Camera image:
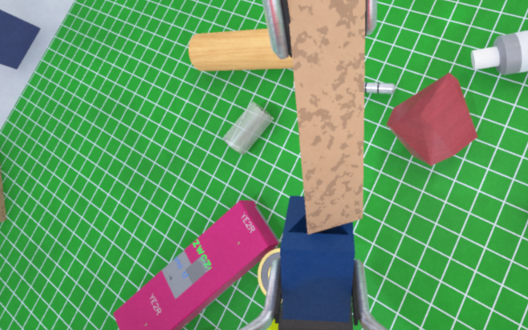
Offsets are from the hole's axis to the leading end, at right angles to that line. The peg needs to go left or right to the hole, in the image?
Left
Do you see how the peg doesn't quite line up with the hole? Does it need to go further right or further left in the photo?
It needs to go further left.
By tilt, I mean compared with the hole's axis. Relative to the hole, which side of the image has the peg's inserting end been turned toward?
Right
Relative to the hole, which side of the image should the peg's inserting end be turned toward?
Left
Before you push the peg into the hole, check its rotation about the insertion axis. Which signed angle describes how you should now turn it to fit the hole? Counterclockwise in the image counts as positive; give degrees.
-21.1°
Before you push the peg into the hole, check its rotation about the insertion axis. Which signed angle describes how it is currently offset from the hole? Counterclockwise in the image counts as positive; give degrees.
+21.1°
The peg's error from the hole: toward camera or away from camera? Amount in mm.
Away from camera, 0.7 mm.
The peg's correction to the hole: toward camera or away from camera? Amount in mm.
Toward camera, 0.7 mm.
